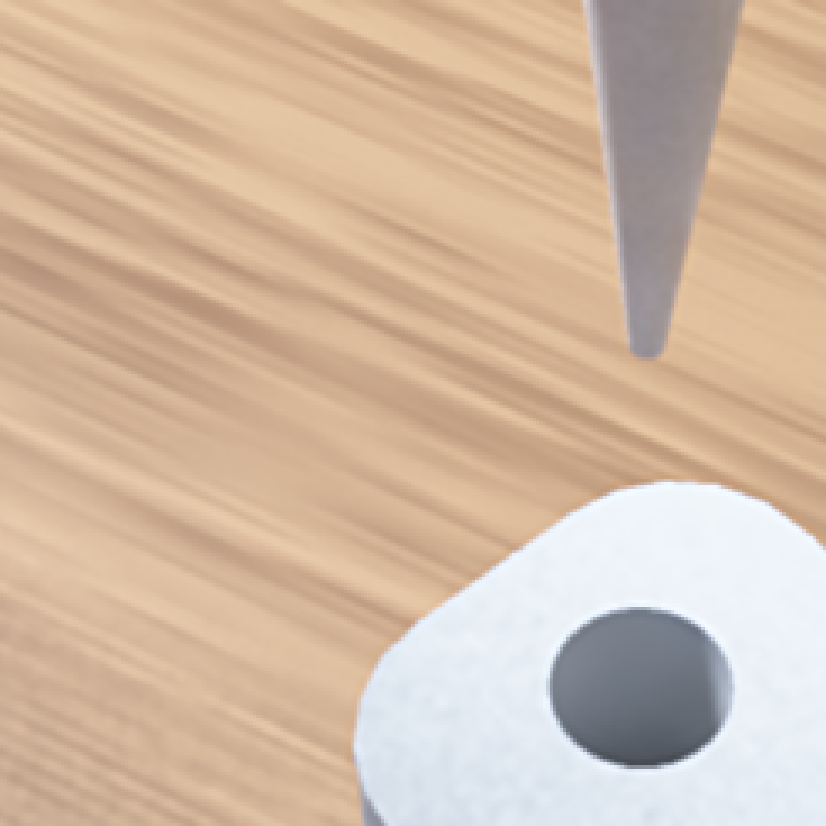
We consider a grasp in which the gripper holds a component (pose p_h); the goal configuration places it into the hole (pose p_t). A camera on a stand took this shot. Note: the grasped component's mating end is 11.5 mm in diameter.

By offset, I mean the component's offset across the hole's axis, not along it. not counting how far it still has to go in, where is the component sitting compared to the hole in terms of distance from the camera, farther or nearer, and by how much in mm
farther, 5.3 mm
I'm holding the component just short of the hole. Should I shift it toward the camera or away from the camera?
I should shift it toward the camera.
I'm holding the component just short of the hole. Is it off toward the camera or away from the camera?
It's off away from the camera.
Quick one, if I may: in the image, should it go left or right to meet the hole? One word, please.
right
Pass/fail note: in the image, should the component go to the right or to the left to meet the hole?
To the right
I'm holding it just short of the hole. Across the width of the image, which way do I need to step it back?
To the right.
